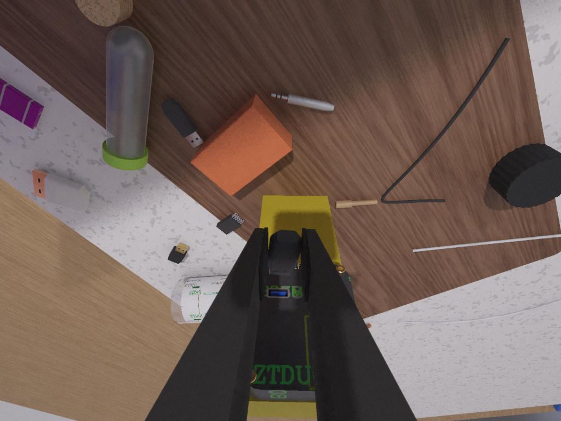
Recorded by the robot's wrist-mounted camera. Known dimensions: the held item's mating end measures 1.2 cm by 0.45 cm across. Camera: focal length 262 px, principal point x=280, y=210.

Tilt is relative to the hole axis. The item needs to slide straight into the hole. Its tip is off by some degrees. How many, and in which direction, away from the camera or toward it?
16 degrees, away from the camera.
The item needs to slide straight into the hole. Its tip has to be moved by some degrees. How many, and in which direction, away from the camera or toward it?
16 degrees, toward the camera.
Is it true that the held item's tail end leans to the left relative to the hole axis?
no
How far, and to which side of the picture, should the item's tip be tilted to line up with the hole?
4° to the right
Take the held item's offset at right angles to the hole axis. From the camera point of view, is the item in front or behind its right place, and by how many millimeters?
In front, 3.3 mm
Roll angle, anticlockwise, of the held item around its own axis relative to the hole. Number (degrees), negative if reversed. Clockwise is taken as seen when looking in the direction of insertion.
0
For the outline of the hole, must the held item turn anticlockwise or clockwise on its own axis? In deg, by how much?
0 degrees
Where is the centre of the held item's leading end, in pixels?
x=279, y=271
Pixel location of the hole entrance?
x=278, y=292
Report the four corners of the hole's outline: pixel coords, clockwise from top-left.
x=268, y=289, x=287, y=289, x=288, y=296, x=268, y=296
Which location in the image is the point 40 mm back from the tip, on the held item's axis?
x=286, y=238
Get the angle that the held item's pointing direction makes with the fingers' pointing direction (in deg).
60 degrees
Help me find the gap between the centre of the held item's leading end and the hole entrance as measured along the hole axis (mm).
26.7 mm
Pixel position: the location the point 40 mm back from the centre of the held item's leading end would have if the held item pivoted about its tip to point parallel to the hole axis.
x=279, y=218
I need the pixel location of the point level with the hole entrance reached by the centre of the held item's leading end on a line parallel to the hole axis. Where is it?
x=279, y=297
